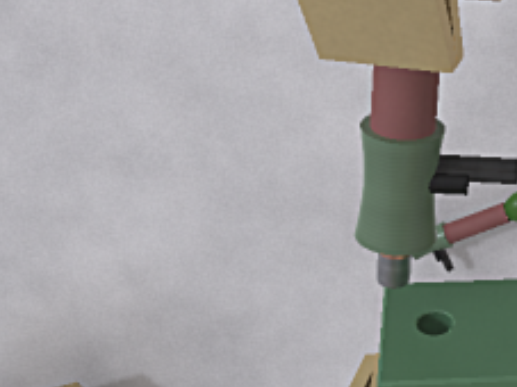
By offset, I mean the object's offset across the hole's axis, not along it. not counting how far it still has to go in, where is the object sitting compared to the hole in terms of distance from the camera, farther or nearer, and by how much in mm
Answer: farther, 2 mm
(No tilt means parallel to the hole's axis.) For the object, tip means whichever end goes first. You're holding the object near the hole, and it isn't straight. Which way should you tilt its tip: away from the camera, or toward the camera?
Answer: away
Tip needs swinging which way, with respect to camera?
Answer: Away from the camera.
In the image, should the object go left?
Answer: No
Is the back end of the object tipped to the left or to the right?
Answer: right
